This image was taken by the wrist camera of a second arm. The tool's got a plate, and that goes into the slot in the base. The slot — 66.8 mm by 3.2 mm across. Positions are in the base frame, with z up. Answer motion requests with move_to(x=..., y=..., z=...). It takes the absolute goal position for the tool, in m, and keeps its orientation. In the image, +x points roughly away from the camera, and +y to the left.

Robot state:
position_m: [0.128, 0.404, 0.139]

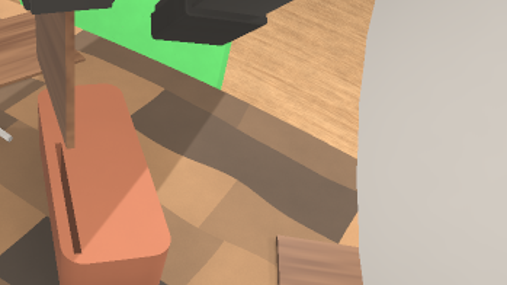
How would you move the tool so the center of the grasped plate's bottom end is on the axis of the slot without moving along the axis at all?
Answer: move_to(x=0.120, y=0.398, z=0.139)

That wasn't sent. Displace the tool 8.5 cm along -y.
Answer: move_to(x=0.128, y=0.319, z=0.139)
